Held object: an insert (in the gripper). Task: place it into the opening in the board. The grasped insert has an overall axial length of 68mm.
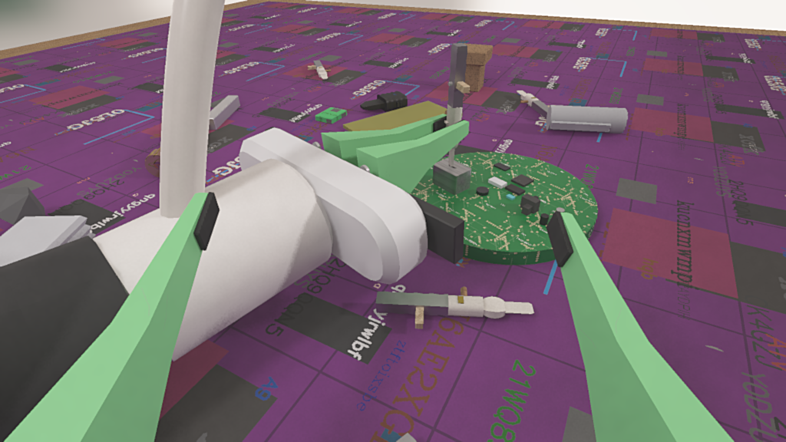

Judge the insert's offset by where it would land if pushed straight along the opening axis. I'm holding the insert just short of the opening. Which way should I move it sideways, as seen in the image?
Right.

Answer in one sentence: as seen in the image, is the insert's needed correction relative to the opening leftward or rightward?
Its needed correction is rightward.

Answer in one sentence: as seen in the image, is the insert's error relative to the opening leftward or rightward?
Its error is leftward.
